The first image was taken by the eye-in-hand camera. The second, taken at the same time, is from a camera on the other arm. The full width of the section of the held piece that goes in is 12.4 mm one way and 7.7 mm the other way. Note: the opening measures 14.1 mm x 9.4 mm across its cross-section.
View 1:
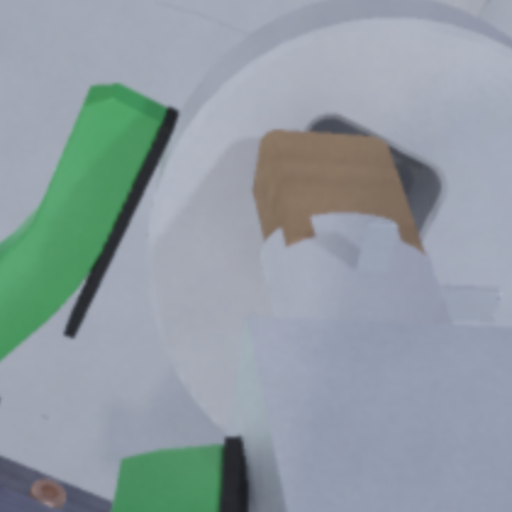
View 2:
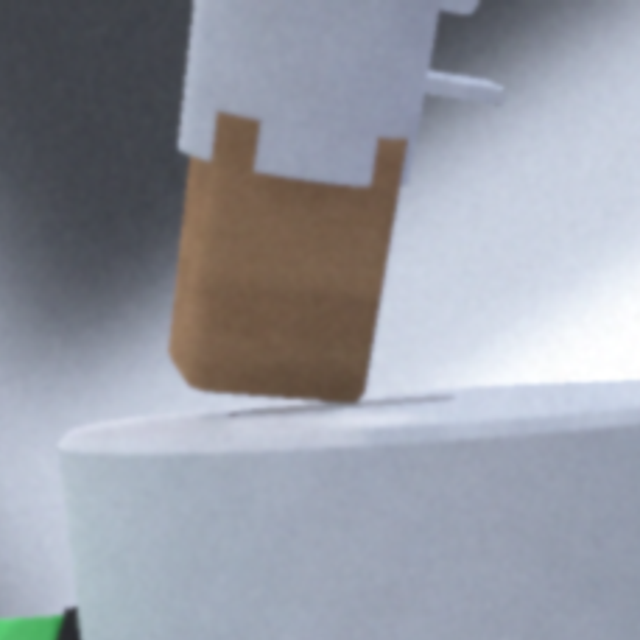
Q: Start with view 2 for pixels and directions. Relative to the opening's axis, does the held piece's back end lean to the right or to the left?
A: Right

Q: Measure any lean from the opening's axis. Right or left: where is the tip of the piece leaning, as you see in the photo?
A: left

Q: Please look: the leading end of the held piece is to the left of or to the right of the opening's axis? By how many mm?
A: 5.0 mm left

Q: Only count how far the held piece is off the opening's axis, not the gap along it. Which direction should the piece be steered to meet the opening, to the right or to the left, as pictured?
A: It should be steered to the right.

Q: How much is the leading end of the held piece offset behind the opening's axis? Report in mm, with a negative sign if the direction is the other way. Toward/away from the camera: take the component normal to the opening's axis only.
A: +0.6

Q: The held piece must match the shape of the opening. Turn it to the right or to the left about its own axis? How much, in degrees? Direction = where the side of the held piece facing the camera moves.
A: 19.2 deg left

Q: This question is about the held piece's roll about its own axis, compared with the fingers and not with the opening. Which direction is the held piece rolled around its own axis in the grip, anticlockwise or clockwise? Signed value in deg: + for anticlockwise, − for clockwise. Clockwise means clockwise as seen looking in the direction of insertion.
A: -15.1

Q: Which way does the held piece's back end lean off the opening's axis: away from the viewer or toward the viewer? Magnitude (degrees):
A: 14.9 deg toward

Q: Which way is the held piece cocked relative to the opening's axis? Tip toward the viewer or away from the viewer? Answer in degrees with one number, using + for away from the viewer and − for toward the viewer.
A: +14.9
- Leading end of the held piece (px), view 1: [319, 167]
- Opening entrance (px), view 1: [363, 188]
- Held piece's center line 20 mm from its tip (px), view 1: [357, 295]
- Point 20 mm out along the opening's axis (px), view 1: [381, 248]
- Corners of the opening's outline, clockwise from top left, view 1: [320, 110], [450, 178], [405, 262], [276, 199]
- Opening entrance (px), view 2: [342, 405]
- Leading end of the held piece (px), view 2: [265, 380]
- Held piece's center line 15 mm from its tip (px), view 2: [298, 152]
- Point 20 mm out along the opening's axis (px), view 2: [316, 91]
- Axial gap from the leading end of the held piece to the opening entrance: 2.0 mm
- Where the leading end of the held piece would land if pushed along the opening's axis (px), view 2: [268, 410]
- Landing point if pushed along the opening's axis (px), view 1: [318, 162]
